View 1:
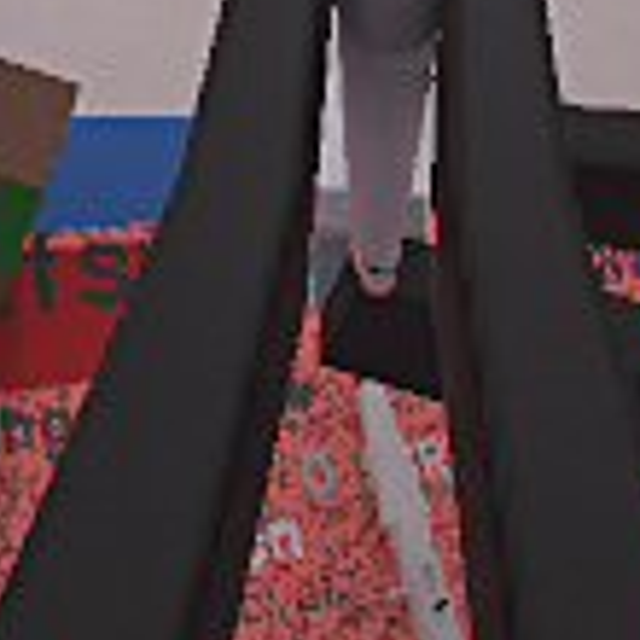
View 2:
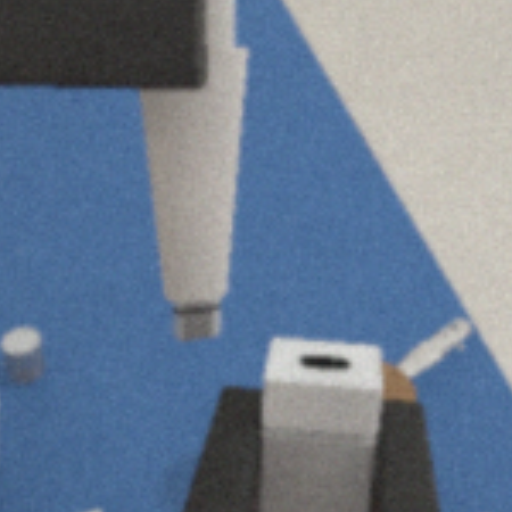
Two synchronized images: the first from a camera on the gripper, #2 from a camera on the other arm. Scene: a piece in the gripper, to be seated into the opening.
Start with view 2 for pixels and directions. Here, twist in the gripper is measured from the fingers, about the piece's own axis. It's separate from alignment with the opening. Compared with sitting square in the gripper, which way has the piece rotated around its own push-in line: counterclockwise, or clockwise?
It has rotated counterclockwise, by 24 degrees.
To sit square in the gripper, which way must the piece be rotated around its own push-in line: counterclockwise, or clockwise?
It must be rotated clockwise, by 24 degrees.
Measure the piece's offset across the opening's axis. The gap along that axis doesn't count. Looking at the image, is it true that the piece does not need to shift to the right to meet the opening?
No
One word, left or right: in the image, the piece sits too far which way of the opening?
left
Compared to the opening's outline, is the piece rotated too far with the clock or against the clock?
against
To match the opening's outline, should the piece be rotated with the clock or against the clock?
with
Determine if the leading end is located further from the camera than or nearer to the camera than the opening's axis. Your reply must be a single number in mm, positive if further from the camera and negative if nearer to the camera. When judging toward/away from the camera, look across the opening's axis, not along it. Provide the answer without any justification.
1
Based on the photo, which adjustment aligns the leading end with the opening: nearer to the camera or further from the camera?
Nearer
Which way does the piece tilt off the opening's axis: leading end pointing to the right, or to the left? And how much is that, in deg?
Right, 2 degrees
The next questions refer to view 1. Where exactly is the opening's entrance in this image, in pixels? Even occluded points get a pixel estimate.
[377, 130]
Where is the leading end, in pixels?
[372, 265]
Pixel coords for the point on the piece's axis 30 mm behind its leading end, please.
[381, 73]
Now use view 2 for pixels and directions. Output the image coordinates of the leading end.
[196, 334]
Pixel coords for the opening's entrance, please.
[324, 362]
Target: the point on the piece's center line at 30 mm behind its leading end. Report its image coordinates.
[192, 121]
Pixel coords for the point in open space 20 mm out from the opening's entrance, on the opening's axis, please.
[335, 226]
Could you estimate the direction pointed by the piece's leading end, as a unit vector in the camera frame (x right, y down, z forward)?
[-0.02, 0.96, 0.27]
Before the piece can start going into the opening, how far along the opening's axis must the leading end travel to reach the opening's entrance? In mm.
3 mm
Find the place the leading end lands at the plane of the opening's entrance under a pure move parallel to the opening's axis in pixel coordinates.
[196, 352]
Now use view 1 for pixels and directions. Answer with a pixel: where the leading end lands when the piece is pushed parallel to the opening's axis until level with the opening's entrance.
[371, 281]
